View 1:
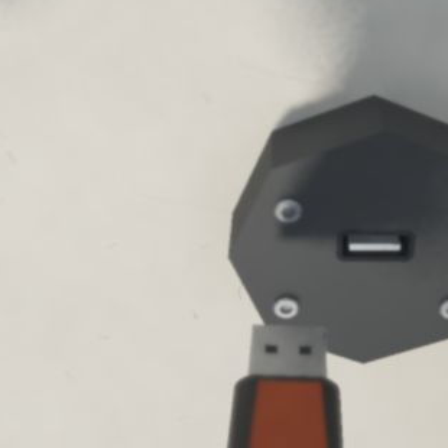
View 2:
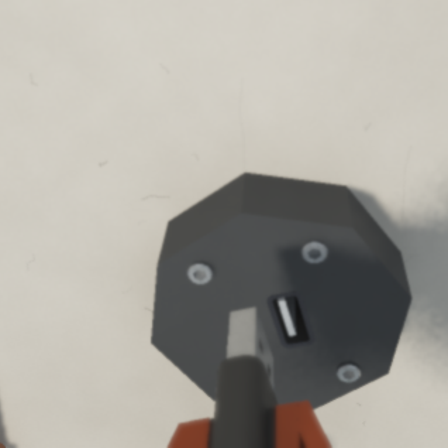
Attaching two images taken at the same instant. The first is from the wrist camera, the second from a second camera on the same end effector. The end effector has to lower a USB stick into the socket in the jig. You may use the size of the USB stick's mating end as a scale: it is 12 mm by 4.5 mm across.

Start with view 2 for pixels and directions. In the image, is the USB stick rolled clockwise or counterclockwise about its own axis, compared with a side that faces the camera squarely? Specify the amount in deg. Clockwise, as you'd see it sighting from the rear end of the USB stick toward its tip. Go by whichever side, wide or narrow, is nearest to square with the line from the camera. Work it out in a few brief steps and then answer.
Across its tip, its midline runs from (239, 338) to (265, 333)
Square to the camera, that would run from (238, 335) to (265, 336)
So it's rolled about 16° counterclockwise
Answer: 16° counterclockwise

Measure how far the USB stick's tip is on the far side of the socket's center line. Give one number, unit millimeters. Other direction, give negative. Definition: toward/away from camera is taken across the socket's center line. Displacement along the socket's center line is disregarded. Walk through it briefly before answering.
View 2: tip at (252, 335), socket at (291, 320)
View 1: tip at (288, 335), socket at (375, 246)
Let g be the gap along the axis, d the offset away from view 2's camera, and s the offset to the right in view 2
s ≈ -7.2 mm
In view 2 it looks 2.5 mm out along the axis: 0.69 g + 0.72 d + 0.03 s = 2.5
In view 1 it looks -17.0 mm across the axis (right is positive): 0.88 d + 0.48 s = -17.0
Solving: g = 20.0 mm, d = -15.4 mm
Answer: -15.4

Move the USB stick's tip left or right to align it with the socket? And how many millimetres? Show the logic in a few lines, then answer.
Tip at (252, 335), socket at (291, 320)
Gap along the axis ≈ 20.0 mm
Pushed straight in, it lands at (256, 259)
Its miss has a component of 36.1 px left
Scale that way ≈ 4.99 px/mm
Offset = 36.1 / 4.99 = 7.2 mm
Answer: 7.2 mm right

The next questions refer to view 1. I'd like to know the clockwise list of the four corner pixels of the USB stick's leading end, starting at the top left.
(252, 323), (325, 325), (324, 346), (252, 344)

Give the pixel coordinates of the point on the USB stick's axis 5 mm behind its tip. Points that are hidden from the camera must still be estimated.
(288, 357)

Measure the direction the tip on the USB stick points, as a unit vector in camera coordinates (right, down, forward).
[0.03, -0.42, 0.91]

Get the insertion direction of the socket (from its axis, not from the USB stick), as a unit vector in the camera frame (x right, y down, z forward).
[-0.01, -0.45, 0.89]

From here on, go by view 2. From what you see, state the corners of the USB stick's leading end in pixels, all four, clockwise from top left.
(229, 311), (255, 306), (273, 359), (248, 364)

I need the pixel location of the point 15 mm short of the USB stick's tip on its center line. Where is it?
(250, 407)

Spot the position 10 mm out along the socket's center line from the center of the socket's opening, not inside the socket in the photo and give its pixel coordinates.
(291, 358)

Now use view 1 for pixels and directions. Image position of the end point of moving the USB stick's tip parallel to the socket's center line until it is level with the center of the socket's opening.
(287, 258)
